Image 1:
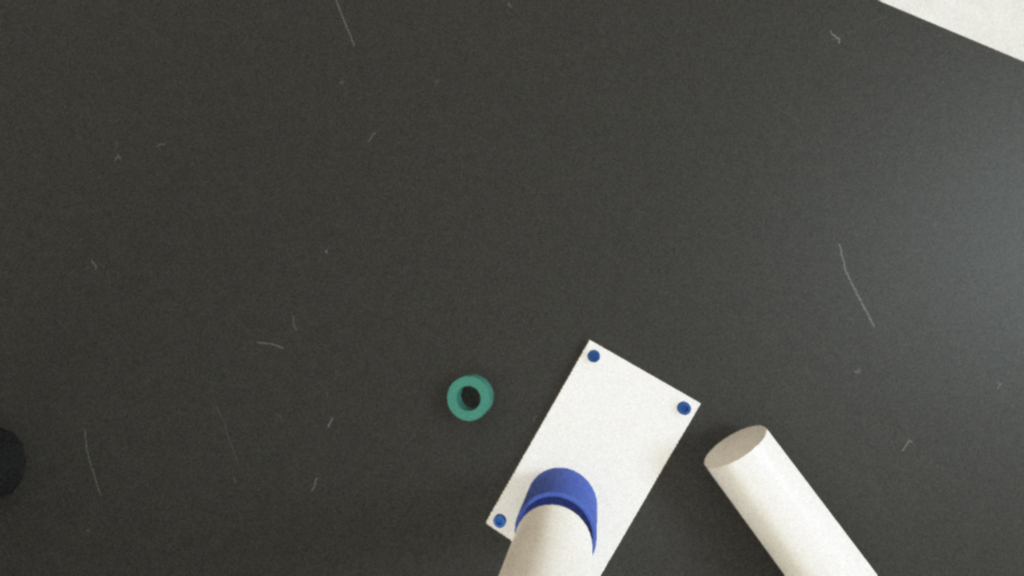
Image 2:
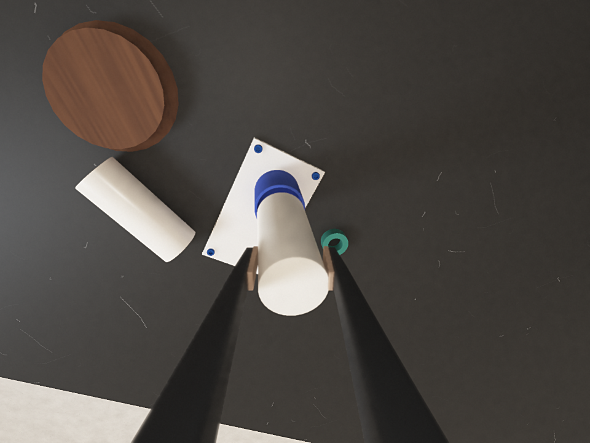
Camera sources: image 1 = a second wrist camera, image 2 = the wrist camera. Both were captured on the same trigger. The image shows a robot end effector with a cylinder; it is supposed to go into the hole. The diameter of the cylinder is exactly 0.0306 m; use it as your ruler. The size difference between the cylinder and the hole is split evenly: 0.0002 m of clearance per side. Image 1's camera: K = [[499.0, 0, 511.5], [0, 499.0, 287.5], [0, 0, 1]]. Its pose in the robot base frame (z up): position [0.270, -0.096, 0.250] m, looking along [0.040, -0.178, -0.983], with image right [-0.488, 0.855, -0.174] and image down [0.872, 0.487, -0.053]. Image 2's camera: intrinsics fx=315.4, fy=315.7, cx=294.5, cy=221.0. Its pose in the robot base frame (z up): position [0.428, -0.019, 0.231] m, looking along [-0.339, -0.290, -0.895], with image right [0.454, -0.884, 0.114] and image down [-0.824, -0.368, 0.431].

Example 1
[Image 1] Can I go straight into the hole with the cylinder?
Yes. It's lined up and straight, so push it straight in.
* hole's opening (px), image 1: (555, 534)
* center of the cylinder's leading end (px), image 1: (553, 544)
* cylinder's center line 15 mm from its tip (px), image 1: (549, 562)
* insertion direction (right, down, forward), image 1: [0.17, 0.05, 0.98]
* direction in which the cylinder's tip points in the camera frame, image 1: [0.17, 0.05, 0.98]
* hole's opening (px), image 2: (280, 209)
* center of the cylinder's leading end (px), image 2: (281, 214)
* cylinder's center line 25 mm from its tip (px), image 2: (284, 233)
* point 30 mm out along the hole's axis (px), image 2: (283, 229)
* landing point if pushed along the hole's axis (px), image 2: (280, 209)
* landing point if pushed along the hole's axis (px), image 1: (555, 534)
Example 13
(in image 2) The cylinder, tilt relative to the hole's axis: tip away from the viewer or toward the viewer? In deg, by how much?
0°
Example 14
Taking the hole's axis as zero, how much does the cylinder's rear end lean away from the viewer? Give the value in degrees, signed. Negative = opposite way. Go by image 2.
0
